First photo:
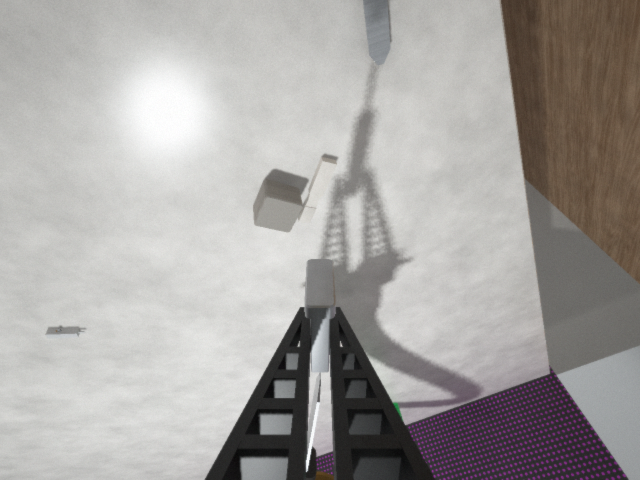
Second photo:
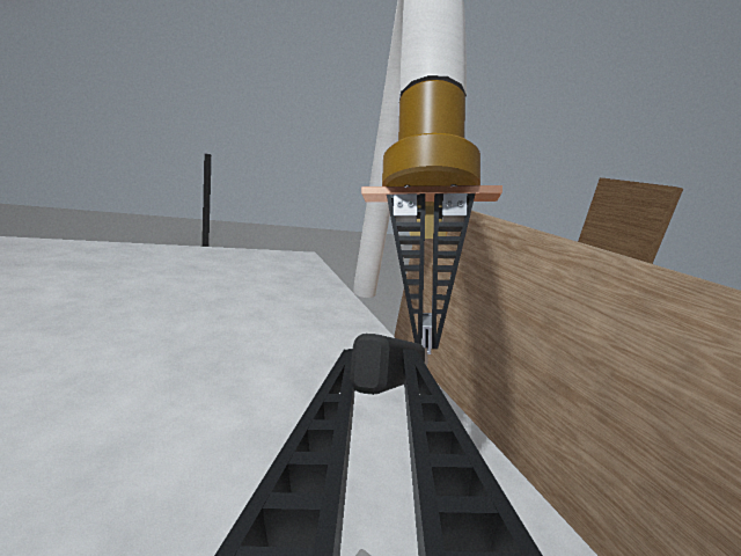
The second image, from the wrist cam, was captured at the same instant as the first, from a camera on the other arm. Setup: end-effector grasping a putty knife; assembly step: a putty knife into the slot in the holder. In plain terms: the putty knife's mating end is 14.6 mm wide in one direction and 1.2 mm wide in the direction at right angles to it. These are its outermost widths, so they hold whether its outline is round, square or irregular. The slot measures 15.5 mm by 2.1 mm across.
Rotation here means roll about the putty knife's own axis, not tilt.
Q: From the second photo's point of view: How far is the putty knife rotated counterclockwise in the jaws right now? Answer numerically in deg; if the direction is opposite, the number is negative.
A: -4
